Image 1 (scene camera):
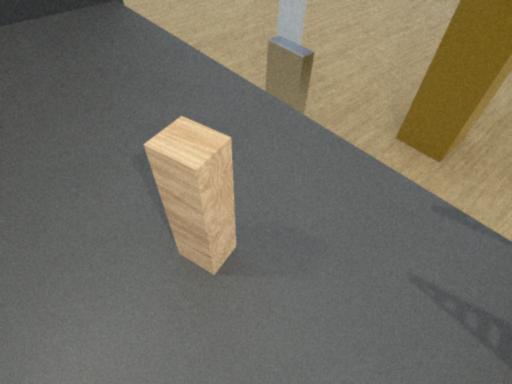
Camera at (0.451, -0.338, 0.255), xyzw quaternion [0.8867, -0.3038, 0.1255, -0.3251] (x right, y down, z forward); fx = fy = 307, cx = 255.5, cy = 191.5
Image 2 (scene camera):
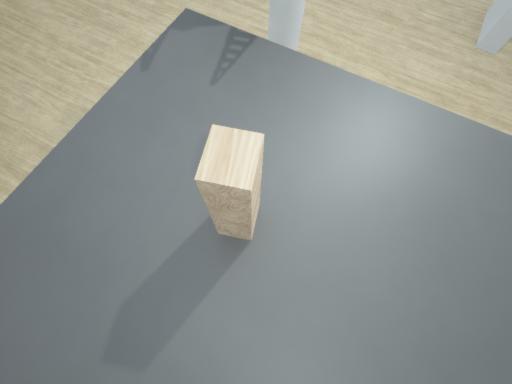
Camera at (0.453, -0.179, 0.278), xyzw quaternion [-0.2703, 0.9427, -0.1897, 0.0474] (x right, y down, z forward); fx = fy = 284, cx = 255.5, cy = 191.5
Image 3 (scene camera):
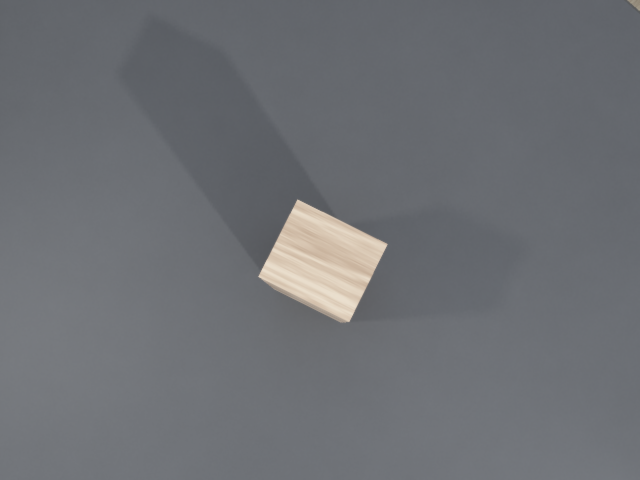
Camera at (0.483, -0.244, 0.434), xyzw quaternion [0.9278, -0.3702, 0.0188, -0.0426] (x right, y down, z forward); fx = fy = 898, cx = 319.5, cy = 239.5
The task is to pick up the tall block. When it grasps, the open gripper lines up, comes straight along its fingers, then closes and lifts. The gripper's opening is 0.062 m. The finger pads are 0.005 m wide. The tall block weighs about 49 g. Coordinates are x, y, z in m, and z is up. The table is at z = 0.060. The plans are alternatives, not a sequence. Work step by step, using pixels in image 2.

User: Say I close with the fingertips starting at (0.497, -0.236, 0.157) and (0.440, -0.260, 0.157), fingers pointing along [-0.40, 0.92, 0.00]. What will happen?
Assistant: Open fingertips: (237, 152) and (365, 169)
Their height above the table: 0.097 m
Way in: a finger hits the tall block at (234, 130).
Answer: A finger hits the tall block on the way in.

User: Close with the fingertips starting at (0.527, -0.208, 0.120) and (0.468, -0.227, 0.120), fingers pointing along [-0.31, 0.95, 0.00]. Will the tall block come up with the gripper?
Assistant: Open fingertips: (172, 195) and (273, 219)
Their height above the table: 0.060 m
Way in: clear.
The fingers overlap it by 0.029 m from their tips.
Width at the pads: 0.026 m
Once gripped, the pads press on it head-on.
Weight: about 49 g
Center of mass: (236, 195)
The pads can hold that.
Answer: Yes
